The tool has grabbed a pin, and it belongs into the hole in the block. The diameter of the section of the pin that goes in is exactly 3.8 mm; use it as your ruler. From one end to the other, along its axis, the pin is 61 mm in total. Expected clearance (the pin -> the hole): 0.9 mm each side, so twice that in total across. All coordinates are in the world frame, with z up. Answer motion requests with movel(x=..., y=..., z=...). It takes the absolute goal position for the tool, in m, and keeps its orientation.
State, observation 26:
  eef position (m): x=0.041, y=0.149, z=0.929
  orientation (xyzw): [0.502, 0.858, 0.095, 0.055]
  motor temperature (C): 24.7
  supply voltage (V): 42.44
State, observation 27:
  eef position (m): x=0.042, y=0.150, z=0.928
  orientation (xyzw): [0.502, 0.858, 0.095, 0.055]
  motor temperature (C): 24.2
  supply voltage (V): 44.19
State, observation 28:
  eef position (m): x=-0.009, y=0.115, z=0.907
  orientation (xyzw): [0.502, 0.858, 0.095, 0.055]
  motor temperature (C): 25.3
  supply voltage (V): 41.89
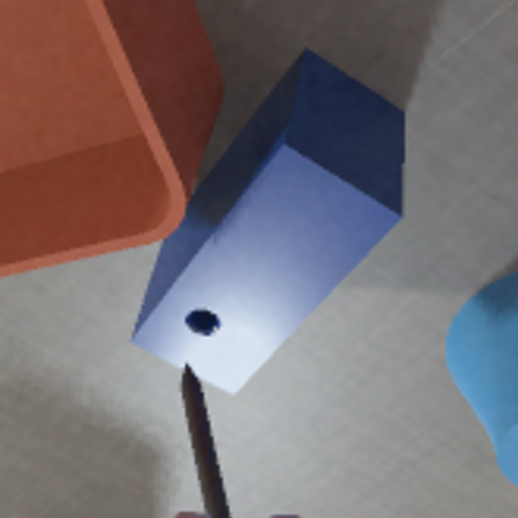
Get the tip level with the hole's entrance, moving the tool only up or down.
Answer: movel(x=-0.009, y=0.115, z=0.892)
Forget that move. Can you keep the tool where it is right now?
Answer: movel(x=-0.009, y=0.115, z=0.907)
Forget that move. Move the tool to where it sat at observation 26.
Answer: movel(x=0.041, y=0.149, z=0.929)
